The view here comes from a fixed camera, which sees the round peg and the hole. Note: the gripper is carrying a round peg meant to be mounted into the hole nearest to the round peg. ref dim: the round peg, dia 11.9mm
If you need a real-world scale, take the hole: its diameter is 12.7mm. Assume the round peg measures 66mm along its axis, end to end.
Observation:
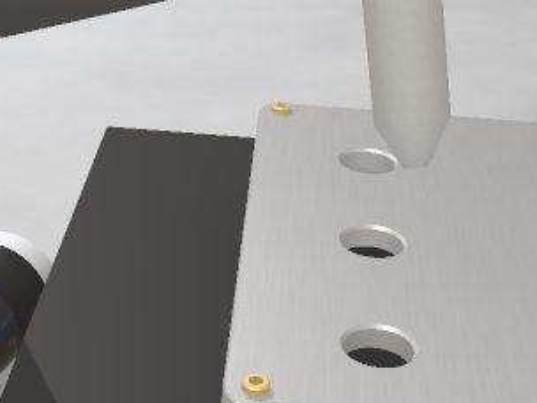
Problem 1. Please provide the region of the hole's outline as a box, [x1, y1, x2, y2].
[343, 326, 414, 365]
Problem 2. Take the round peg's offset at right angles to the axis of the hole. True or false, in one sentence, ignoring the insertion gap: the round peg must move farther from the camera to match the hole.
True, it must move farther from the camera.
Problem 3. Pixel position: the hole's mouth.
(379, 345)
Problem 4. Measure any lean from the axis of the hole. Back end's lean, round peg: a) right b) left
b
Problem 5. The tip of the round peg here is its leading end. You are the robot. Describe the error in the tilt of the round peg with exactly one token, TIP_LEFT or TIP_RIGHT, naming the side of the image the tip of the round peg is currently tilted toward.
TIP_RIGHT
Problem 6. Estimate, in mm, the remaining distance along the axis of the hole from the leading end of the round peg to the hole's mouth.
35.4 mm
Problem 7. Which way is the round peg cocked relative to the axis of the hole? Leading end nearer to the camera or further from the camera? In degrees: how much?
14° nearer
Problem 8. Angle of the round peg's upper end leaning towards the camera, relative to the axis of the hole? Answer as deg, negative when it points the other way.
-14
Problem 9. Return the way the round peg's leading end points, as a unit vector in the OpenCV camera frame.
[0.15, 0.92, 0.36]
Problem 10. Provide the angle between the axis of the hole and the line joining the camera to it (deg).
57
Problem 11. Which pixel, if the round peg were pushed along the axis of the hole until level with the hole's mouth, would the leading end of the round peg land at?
(384, 350)
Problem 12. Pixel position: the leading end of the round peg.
(416, 166)
